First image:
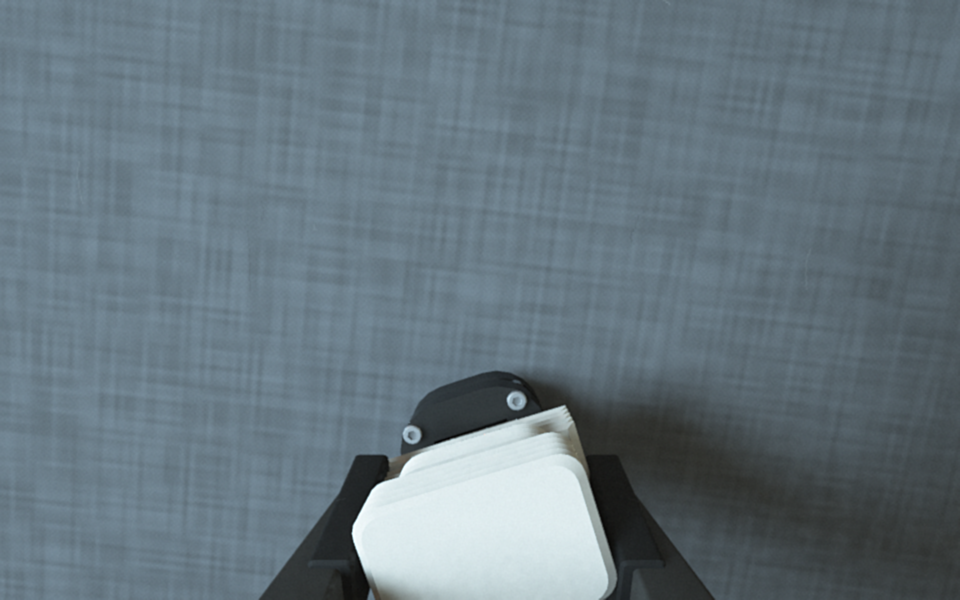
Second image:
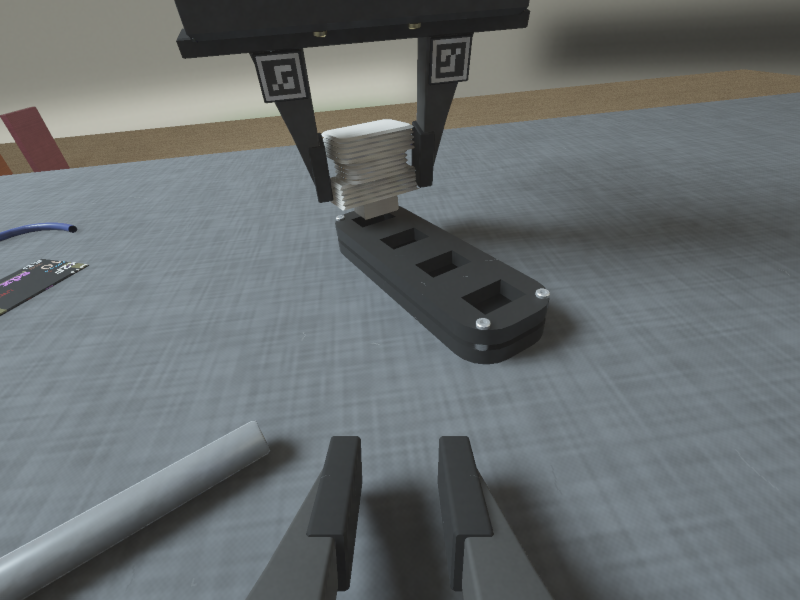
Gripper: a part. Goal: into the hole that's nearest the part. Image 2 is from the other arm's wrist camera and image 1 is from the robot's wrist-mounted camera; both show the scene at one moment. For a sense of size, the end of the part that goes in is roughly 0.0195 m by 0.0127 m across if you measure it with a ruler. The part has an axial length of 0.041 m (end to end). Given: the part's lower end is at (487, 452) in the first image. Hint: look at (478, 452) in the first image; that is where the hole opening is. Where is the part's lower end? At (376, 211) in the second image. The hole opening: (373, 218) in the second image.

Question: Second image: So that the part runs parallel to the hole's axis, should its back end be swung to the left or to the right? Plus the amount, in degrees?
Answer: 0 degrees
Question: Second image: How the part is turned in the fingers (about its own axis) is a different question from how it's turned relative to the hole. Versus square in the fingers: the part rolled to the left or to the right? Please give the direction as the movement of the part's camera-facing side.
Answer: right
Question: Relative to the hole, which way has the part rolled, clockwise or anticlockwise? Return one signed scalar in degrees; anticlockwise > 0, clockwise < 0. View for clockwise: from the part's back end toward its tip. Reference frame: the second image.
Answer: -1
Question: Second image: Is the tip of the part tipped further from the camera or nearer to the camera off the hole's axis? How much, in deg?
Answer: nearer, 1 degree
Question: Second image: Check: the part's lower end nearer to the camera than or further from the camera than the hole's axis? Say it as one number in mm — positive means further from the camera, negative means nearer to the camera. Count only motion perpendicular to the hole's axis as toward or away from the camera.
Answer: 1.6
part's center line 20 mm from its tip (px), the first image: (486, 493)
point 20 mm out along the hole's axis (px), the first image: (476, 494)
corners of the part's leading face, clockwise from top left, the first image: (444, 441), (515, 419), (529, 464), (459, 485)
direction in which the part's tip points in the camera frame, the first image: [0.01, -0.08, 1.00]
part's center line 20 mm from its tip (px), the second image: (372, 173)
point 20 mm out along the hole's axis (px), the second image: (368, 180)
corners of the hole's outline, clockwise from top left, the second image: (351, 219), (383, 209), (395, 216), (362, 227)
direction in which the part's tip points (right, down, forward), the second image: [0.08, 0.82, 0.56]
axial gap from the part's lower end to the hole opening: 2.8 mm
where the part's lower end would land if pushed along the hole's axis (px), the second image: (377, 216)
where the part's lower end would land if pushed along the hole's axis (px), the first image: (487, 448)
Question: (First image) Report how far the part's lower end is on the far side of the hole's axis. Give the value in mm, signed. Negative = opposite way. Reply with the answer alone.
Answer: -1.4
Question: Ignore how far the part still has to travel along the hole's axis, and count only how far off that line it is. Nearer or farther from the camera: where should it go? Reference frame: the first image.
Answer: farther
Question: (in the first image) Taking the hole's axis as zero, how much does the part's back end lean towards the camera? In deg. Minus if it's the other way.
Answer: 1
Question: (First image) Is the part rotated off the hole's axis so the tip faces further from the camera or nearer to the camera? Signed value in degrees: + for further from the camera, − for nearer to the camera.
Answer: 1
